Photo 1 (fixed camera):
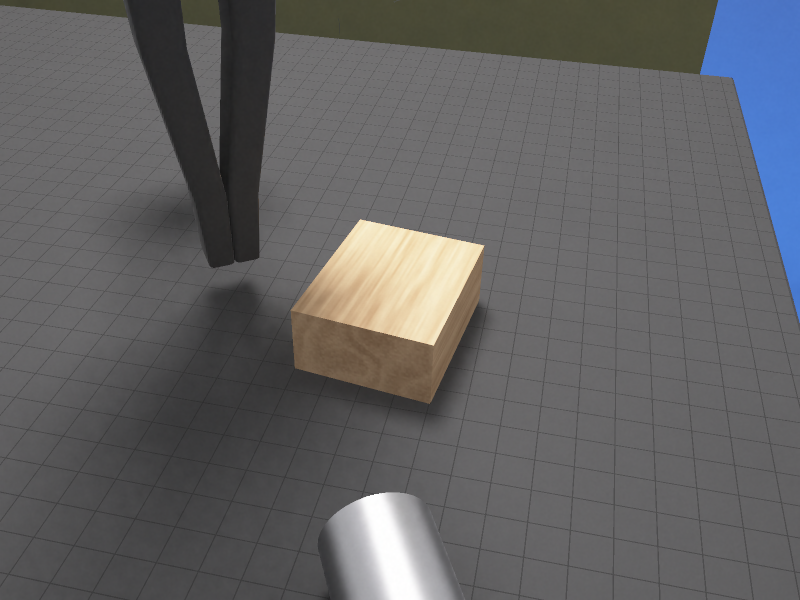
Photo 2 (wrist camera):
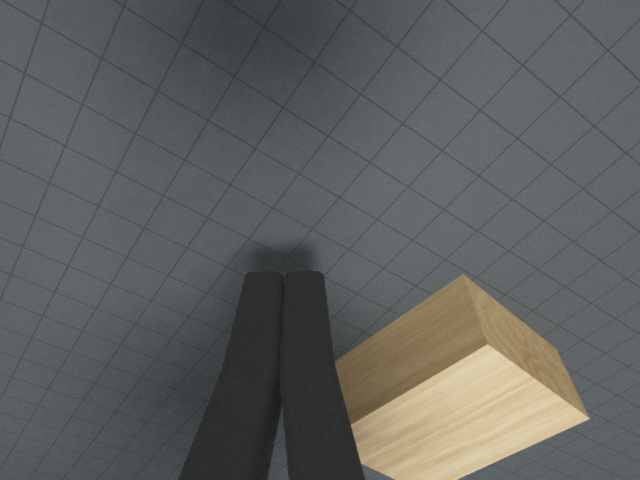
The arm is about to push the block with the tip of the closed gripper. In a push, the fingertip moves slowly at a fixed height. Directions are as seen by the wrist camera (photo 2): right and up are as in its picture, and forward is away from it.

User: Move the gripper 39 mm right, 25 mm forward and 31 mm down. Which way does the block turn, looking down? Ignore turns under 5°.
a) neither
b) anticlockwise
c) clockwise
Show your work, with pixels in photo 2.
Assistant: The push goes from [285, 297] to [418, 387].
In photo 2, it goes mostly right.
The center of mass is at [442, 394]. Projected to the push's height, it's at [445, 406].
The push's line passes through the center of mass.
Pushing right, through the center of mass, slides it with almost no turn.
Answer: a

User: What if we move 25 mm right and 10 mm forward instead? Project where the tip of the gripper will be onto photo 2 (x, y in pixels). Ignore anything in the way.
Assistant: [378, 293]

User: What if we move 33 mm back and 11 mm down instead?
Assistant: [273, 372]

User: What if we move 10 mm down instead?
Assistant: [285, 336]
